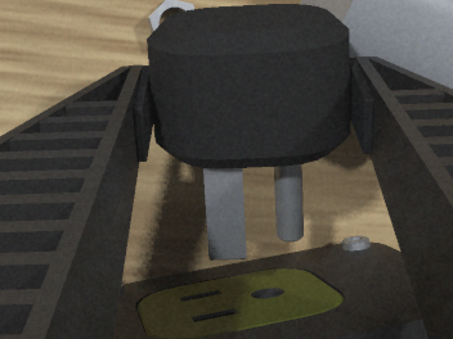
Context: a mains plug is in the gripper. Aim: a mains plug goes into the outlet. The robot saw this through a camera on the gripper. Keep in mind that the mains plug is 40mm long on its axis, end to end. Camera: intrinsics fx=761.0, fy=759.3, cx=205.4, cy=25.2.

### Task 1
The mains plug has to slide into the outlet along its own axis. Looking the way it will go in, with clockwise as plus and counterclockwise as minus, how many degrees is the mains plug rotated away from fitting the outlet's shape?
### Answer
+14.0°
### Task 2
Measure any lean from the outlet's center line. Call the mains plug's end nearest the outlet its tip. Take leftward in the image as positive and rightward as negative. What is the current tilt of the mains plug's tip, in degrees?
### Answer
4.4°
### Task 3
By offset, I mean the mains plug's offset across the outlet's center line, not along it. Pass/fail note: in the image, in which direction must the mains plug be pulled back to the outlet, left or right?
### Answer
Left
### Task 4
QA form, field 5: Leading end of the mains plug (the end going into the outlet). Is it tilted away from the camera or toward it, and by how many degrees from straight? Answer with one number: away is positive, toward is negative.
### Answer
17.4°
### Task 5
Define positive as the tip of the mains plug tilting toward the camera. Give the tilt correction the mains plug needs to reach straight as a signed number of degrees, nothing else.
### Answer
17.4
